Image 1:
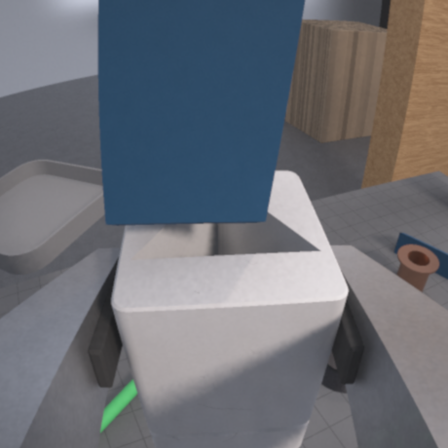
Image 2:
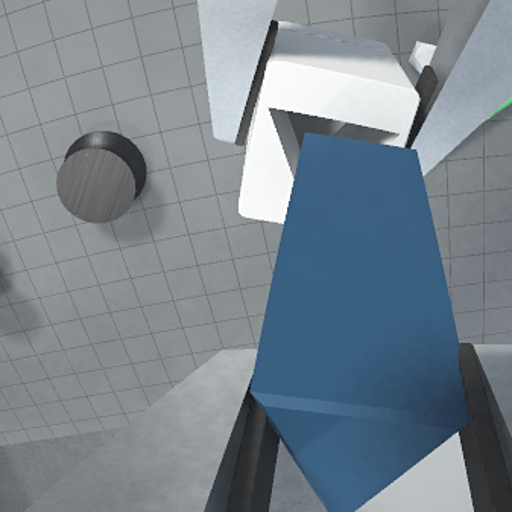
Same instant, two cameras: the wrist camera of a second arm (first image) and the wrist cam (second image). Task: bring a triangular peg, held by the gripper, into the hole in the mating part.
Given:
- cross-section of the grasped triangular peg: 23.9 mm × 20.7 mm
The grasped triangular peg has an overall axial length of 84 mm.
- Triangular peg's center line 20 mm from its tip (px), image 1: [190, 82]
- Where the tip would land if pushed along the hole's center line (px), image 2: [354, 161]
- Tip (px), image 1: [183, 203]
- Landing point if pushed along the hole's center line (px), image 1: [184, 224]

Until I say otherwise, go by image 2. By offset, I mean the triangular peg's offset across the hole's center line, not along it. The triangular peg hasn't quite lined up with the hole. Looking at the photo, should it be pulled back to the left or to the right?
It should be pulled back to the left.

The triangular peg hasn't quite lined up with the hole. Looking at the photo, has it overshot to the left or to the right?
It has overshot to the right.
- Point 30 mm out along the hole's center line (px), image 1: [223, 41]

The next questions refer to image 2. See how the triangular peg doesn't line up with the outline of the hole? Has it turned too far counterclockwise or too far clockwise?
counterclockwise
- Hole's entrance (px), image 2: [325, 154]
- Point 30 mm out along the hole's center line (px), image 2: [334, 216]

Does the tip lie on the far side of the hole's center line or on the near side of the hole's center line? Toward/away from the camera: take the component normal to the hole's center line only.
Far side

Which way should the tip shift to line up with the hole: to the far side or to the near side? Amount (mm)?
Near side, 2.7 mm
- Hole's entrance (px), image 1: [223, 223]

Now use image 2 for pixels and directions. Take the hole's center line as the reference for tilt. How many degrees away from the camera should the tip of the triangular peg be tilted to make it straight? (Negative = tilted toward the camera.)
-3°

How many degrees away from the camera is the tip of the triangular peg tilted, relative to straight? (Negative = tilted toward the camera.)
3°
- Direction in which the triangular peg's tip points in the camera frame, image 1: [-0.11, 0.75, 0.65]
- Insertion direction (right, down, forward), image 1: [-0.01, 0.76, 0.65]
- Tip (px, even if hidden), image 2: [355, 168]

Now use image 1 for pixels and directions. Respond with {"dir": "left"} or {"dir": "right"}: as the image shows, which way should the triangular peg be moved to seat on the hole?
{"dir": "right"}

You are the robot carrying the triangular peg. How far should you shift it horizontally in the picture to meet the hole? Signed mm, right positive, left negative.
+6.5 mm
